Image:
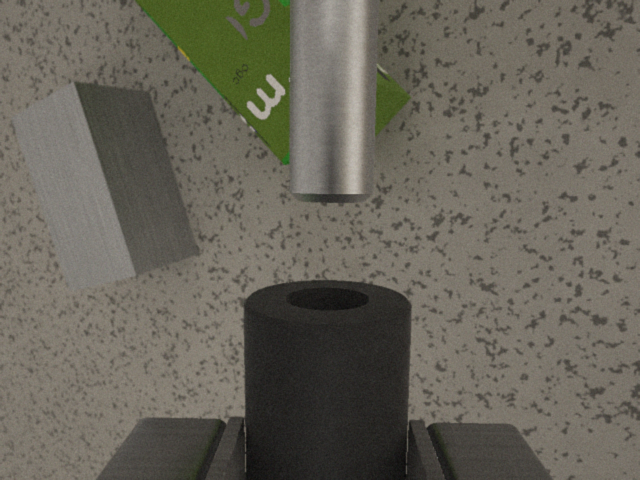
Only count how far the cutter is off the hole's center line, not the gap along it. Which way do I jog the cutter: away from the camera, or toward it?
away
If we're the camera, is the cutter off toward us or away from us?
toward us
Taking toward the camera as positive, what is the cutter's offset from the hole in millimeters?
0.8 mm
